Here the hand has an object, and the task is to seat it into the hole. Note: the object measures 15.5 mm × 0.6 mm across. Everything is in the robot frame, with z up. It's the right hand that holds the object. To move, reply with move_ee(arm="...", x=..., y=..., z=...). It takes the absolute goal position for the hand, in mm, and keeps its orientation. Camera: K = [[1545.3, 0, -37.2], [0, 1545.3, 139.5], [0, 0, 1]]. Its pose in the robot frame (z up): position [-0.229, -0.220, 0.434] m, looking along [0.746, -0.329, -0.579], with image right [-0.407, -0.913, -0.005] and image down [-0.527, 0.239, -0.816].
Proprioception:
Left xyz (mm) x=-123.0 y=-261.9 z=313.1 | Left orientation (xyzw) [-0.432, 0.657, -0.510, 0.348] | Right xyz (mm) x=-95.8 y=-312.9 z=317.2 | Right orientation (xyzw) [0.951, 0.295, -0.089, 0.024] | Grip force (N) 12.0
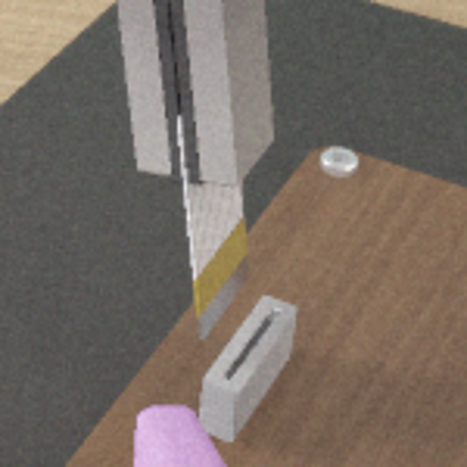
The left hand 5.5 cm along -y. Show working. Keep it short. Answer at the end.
Now at x=-123.0 y=-261.9 z=313.1
Move by x=0.0 y=-55.0 z=0.0
x: -123.0 + 0.0 = -123.0
y: -261.9 - 55.0 = -316.9
z: 313.1 + 0.0 = 313.1
Final answer: move_ee(arm="left", x=-123.0, y=-316.9, z=313.1)

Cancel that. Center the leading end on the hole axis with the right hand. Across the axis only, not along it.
move_ee(arm="right", x=-100.5, y=-314.5, z=317.2)
